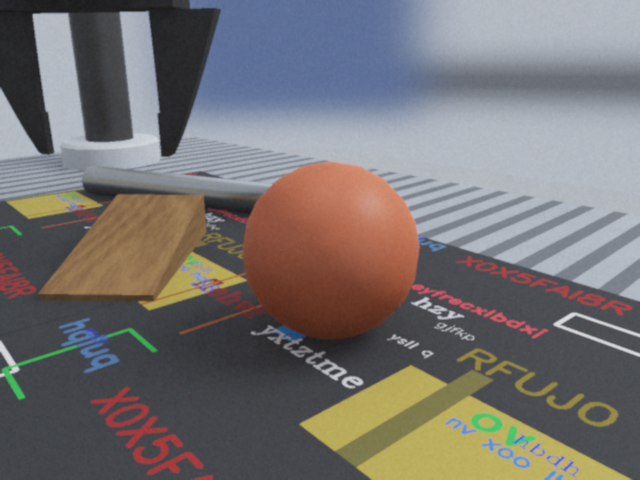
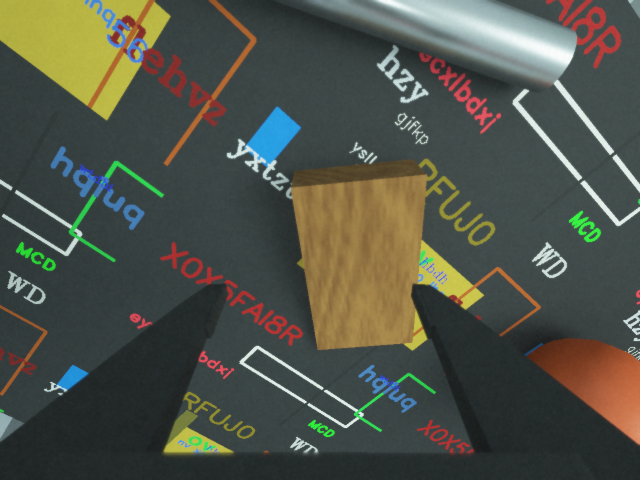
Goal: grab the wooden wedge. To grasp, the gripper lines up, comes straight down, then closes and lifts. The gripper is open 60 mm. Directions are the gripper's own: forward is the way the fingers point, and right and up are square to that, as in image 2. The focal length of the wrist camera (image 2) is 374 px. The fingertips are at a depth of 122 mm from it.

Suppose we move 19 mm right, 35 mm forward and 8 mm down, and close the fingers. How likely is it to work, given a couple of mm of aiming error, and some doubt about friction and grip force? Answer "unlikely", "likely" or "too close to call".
too close to call

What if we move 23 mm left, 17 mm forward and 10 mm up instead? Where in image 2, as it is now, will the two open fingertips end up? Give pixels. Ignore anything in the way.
[171, 237] and [340, 238]

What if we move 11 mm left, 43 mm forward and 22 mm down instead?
[229, 277] and [361, 278]

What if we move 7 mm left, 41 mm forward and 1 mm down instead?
[231, 237] and [373, 237]

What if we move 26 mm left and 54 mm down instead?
[175, 405] and [329, 405]
